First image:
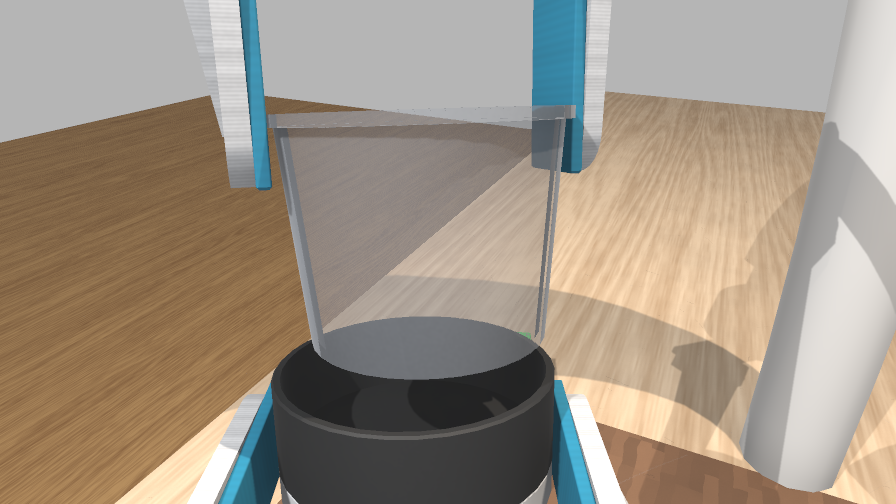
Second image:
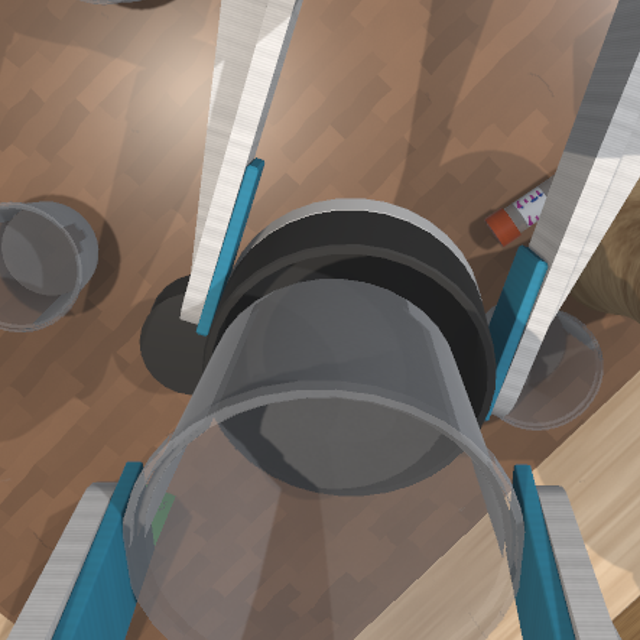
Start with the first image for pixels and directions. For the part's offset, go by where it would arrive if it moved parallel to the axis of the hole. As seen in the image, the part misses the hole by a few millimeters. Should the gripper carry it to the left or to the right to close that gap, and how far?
To the left, 3 mm
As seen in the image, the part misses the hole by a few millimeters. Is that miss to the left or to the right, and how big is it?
To the right, 3 mm
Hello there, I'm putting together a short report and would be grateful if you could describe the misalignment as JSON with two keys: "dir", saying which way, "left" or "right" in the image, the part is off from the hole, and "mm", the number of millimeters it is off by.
{"dir": "right", "mm": 3}
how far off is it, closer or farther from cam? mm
closer, 2 mm
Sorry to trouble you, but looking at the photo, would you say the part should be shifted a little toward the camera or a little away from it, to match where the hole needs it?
away
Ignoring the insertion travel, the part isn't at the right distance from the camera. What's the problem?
It's too close to the camera.
